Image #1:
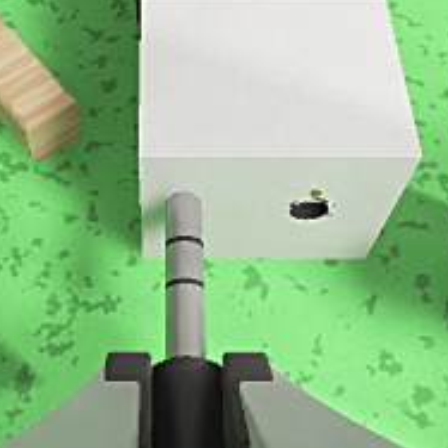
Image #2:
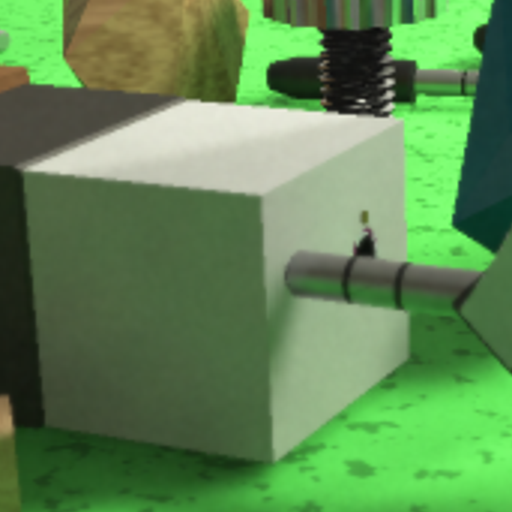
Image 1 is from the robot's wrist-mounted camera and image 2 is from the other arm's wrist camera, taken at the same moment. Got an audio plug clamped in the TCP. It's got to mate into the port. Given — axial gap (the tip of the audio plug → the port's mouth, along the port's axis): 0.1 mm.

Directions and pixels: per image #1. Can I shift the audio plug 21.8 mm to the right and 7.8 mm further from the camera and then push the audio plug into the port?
Yes. It's already straight, so go ahead.
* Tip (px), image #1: [183, 198]
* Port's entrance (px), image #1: [309, 210]
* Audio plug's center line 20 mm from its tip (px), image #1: [185, 306]
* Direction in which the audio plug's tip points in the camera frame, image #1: [0.00, -0.85, 0.53]
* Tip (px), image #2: [292, 272]
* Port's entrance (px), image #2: [364, 259]
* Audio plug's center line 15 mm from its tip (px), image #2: [393, 284]
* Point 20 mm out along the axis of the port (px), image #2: [492, 274]
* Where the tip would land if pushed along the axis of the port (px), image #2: [291, 272]
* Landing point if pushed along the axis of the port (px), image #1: [183, 197]
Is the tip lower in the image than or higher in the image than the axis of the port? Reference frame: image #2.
Lower
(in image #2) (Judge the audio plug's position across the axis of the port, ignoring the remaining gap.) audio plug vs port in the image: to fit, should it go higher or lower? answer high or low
high
